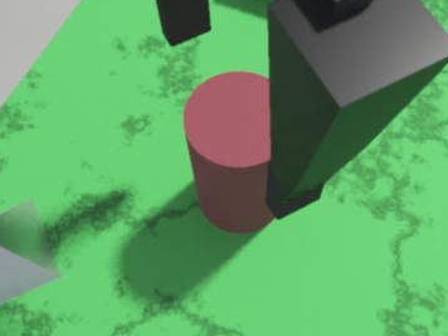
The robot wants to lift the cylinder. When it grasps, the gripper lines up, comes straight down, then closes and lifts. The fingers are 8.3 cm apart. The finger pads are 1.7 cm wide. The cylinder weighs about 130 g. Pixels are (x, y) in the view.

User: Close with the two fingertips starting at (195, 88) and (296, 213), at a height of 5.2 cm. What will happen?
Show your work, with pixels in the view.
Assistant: Way in: clear.
The fingers overlap it by 2.6 cm from their tips.
Width at the pads: 4.8 cm
Once gripped, the pads press on it head-on.
Weight: about 130 g
Center of mass: (240, 160), 0.2 cm horizontally from the middle of where it's gripped
The pads can hold that.
Answer: It's held firmly, and lifts cleanly.
